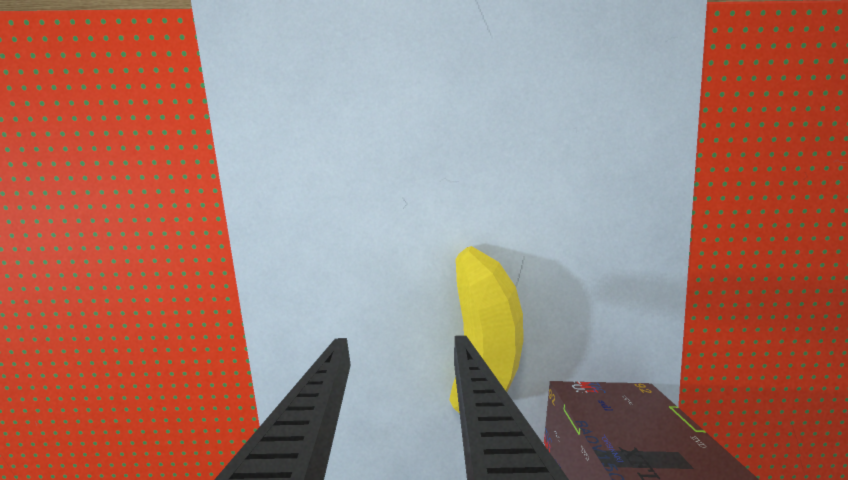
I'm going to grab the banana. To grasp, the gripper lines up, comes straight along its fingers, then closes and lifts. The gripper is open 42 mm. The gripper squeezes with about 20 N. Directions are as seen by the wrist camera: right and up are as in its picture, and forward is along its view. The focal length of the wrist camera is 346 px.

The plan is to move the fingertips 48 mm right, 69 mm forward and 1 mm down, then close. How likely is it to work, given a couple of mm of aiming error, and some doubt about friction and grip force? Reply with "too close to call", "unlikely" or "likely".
likely

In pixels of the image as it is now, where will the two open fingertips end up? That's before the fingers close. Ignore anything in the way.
(454, 316) and (524, 315)
